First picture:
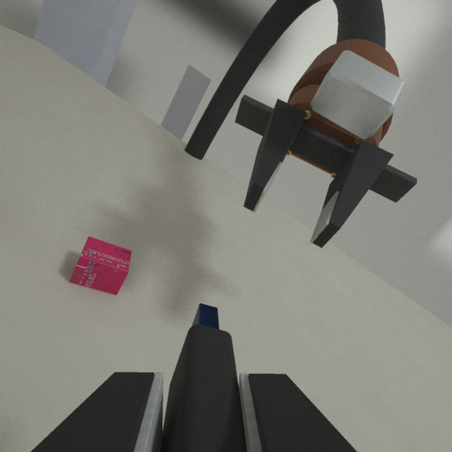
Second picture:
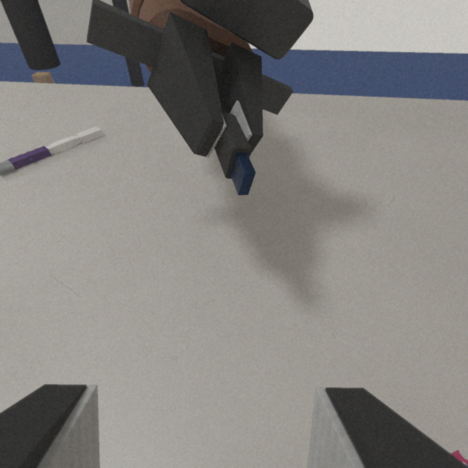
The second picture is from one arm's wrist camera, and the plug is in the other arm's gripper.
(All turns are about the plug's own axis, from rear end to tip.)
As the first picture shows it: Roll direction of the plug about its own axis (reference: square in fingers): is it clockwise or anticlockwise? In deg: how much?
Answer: clockwise, 15.5 deg
